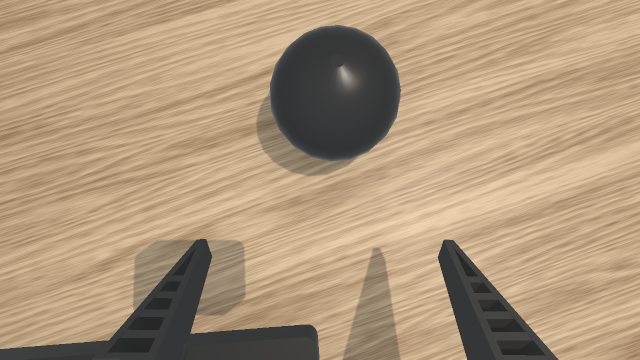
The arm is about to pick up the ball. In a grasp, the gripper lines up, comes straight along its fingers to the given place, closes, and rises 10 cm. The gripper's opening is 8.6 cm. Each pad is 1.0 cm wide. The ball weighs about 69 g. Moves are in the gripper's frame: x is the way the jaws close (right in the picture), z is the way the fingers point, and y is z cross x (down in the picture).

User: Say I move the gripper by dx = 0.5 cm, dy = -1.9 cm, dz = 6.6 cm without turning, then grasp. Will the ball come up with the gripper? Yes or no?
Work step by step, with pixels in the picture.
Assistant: Open fingertips: (248, 117) and (421, 117)
Their height above the table: 2.1 cm
Way in: clear.
The fingers overlap it by 3.0 cm from their tips.
Width at the pads: 5.8 cm
Once gripped, the pads press on it about 10° from head-on.
Weight: about 69 g
Center of mass: (334, 96)
The pads can hold that.
Answer: Yes

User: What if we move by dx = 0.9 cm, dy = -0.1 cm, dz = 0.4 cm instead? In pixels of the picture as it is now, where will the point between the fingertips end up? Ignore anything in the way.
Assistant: (349, 237)
